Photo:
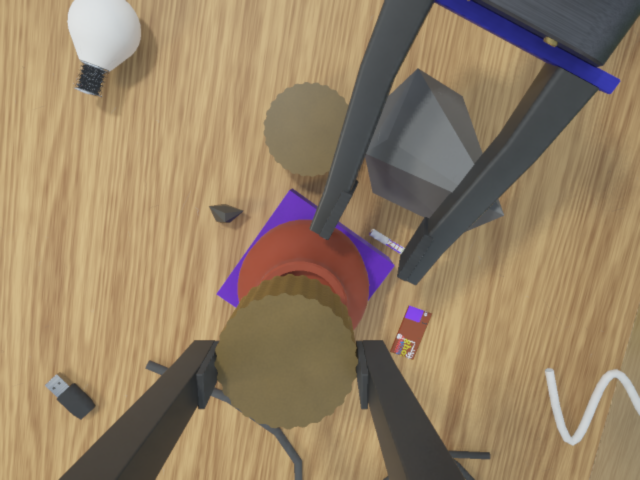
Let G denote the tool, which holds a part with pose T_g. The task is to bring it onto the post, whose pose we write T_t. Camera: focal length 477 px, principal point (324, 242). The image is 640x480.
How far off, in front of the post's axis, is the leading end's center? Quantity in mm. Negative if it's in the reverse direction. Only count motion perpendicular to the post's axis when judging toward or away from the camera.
-3.7

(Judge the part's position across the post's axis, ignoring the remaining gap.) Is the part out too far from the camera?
Yes

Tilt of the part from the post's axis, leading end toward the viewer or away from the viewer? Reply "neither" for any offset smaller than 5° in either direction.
neither
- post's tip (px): (300, 309)
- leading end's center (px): (292, 333)
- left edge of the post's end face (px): (254, 300)
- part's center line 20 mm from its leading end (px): (288, 351)
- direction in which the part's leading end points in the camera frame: [0.00, -0.16, 0.99]
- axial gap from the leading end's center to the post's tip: 25.2 mm
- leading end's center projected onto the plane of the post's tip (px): (295, 315)
